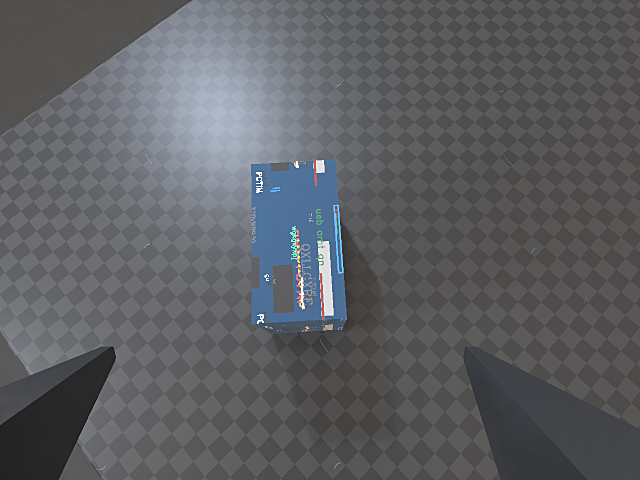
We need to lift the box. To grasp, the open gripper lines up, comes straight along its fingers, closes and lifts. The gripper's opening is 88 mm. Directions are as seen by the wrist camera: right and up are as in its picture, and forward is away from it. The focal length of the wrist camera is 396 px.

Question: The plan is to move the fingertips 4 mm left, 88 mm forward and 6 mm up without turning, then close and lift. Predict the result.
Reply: It's held firmly, and lifts cleanly.

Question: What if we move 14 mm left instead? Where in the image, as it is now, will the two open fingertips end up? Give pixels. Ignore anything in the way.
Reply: (58, 351) and (407, 352)

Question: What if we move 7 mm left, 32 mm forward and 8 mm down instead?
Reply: (143, 348) and (406, 348)
